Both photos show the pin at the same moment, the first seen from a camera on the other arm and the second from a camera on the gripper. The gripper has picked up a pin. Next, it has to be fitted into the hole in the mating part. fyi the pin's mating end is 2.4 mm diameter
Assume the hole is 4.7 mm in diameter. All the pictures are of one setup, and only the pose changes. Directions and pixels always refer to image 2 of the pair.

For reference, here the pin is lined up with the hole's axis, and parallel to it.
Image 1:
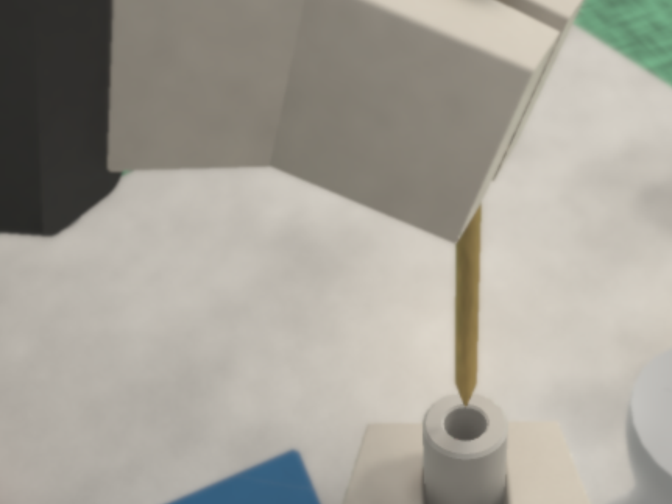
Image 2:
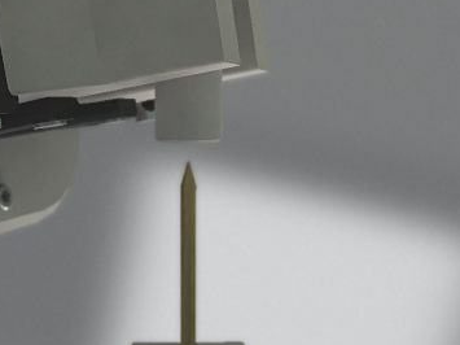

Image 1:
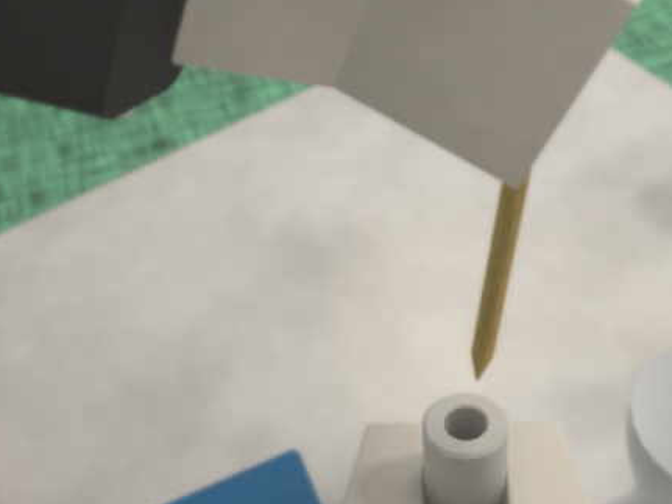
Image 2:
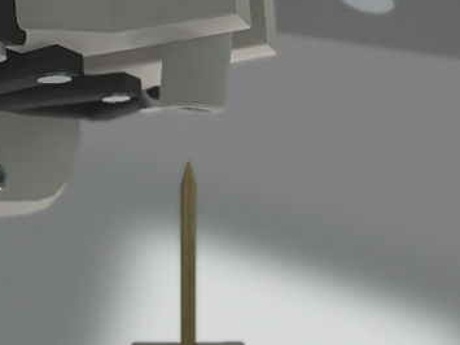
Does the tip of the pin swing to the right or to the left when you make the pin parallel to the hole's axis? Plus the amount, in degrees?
4° right

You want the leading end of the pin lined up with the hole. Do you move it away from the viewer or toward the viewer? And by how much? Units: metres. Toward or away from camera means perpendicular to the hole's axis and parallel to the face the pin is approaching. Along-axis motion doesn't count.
0.001 m toward

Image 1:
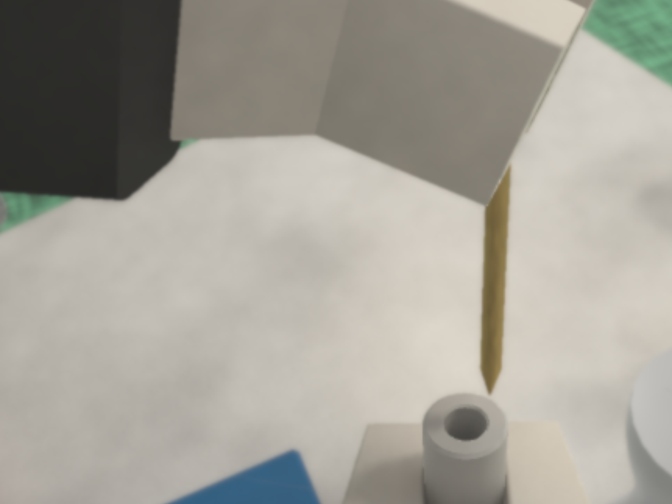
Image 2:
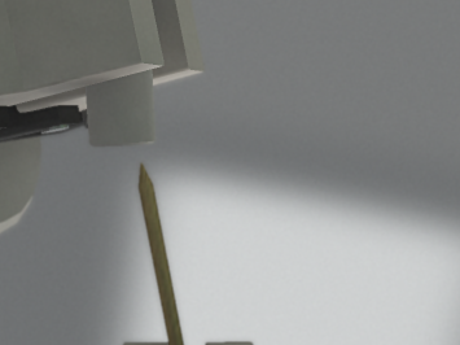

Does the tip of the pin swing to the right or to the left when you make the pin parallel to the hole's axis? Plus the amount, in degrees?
8° right

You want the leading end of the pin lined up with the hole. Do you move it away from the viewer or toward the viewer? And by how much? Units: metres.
0.002 m toward

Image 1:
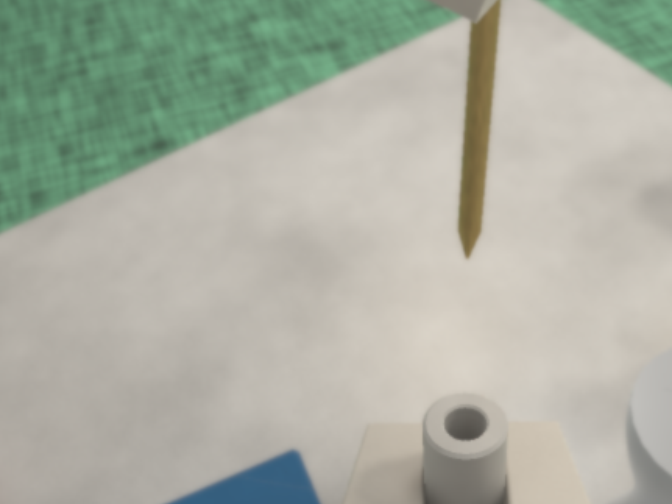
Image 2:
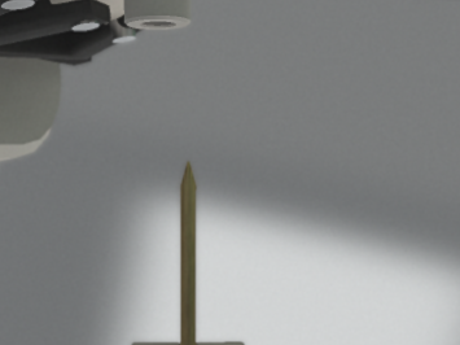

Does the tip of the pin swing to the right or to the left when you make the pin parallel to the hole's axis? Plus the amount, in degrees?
0°

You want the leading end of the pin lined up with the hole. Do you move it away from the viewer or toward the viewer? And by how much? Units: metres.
0.001 m away

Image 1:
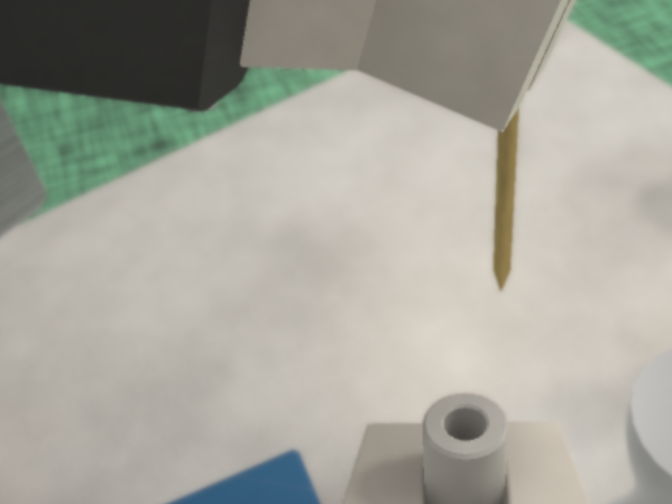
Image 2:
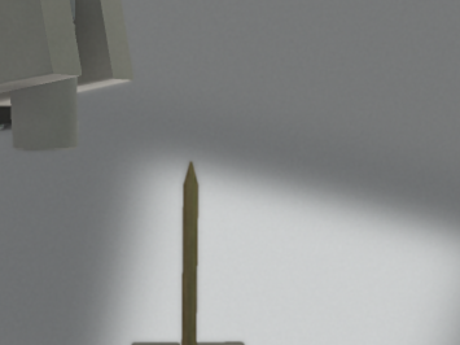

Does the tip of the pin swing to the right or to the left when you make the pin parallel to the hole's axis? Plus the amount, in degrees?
1° left

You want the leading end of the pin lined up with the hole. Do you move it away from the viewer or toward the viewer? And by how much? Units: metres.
0.004 m away
